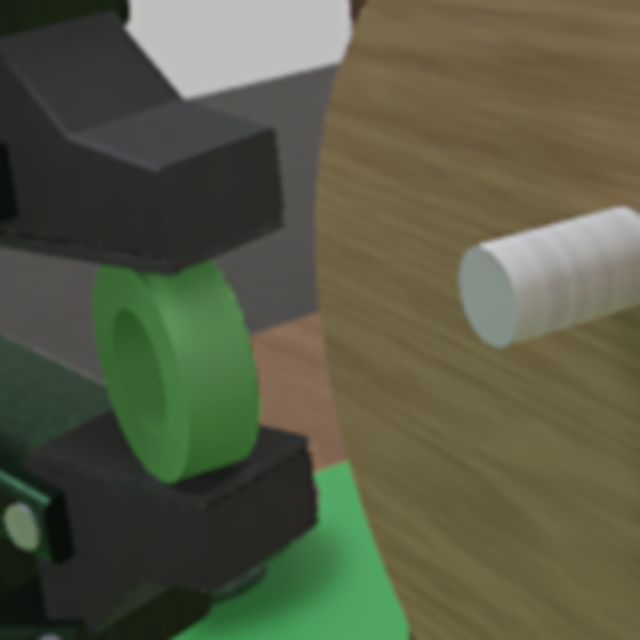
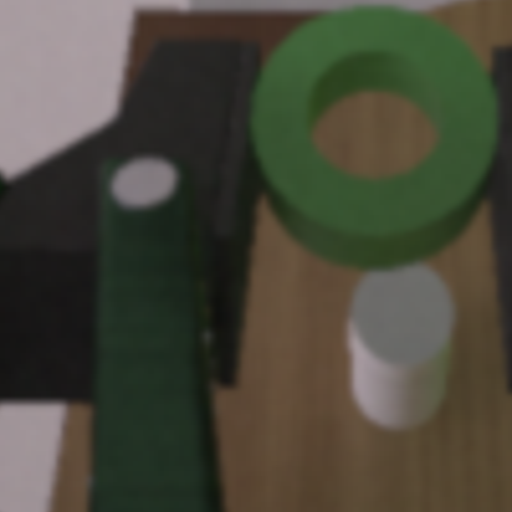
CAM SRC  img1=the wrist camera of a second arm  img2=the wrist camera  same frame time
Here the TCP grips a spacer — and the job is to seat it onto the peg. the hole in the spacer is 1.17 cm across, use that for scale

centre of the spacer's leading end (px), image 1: (209, 351)
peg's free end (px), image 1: (488, 297)
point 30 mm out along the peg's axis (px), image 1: (223, 373)
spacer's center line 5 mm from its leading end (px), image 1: (159, 365)
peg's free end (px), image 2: (402, 311)
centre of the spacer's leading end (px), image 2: (374, 152)
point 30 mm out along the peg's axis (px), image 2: (408, 174)
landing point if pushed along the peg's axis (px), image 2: (373, 298)
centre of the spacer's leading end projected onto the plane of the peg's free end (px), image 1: (492, 271)
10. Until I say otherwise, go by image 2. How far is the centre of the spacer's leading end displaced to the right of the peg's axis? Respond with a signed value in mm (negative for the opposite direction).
-3
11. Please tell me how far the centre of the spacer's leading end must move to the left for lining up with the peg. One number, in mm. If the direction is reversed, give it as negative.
-3
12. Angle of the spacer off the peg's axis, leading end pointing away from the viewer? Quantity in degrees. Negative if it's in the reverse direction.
0
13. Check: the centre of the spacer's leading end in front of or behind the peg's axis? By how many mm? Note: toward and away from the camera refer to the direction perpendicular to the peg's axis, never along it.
1 mm behind
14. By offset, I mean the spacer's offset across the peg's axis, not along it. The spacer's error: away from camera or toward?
Away from the camera.
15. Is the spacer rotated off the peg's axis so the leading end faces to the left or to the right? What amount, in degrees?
0°
